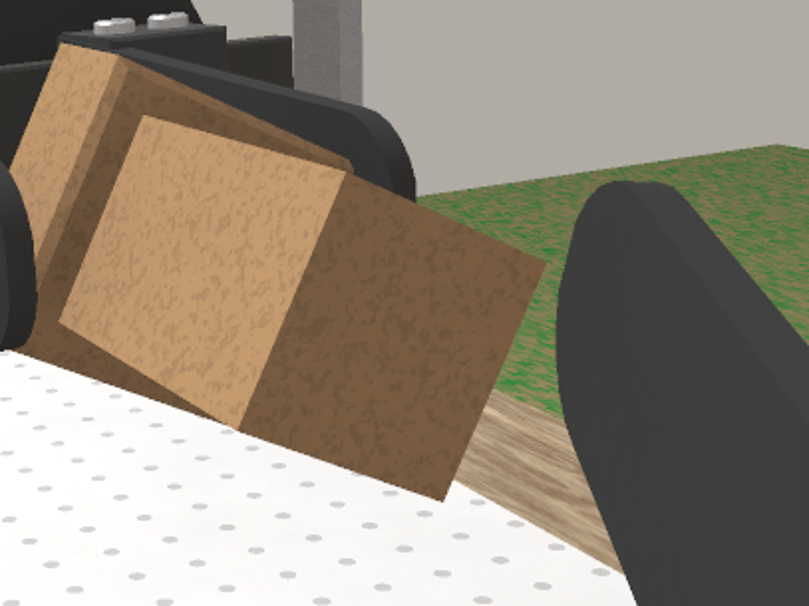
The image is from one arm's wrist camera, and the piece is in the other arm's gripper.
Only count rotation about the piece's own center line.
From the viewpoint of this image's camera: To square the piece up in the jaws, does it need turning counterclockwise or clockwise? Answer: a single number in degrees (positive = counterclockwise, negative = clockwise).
28
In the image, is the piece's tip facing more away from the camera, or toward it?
toward
